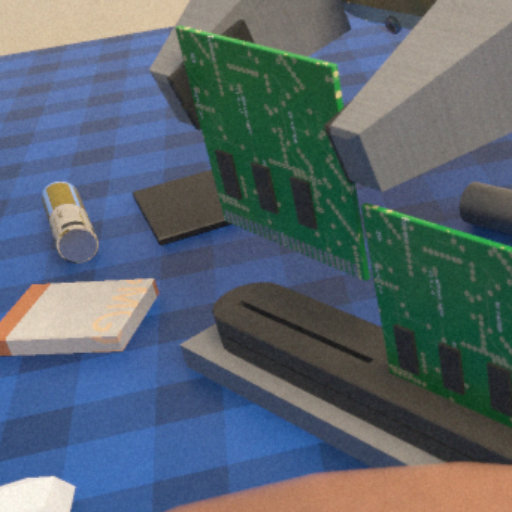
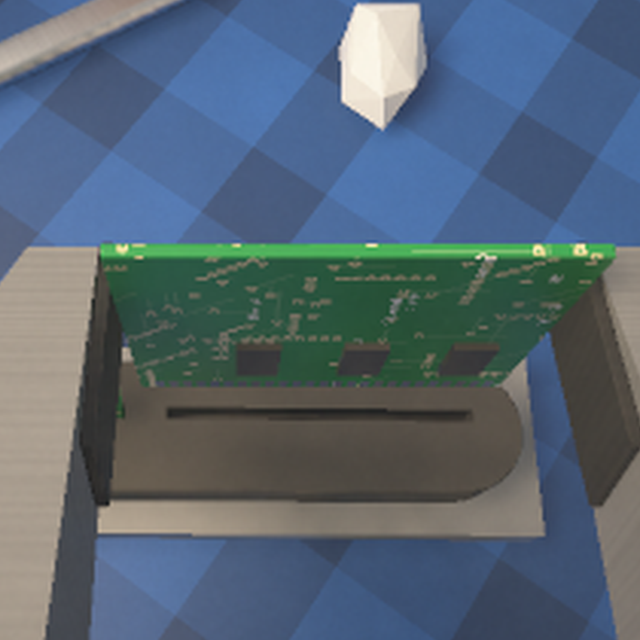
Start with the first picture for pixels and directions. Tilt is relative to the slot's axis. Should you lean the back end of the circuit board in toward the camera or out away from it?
away
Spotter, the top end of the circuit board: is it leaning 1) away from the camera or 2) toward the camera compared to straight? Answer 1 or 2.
2
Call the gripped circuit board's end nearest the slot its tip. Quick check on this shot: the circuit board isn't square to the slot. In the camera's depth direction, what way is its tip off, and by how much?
Away from the camera, 3°
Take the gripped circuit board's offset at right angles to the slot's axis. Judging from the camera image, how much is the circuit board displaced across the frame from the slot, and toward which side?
2.6 mm toward the right
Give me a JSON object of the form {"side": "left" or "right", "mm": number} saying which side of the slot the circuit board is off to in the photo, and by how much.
{"side": "right", "mm": 2.6}
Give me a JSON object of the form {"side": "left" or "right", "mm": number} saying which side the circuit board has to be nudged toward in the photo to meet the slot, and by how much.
{"side": "left", "mm": 2.6}
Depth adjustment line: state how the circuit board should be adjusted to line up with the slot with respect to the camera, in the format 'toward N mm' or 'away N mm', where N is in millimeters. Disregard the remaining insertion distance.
away 2.2 mm
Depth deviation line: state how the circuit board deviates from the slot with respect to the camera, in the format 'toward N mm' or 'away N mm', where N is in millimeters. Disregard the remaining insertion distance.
toward 2.2 mm
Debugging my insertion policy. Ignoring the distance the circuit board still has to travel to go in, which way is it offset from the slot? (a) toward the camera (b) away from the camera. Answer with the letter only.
a
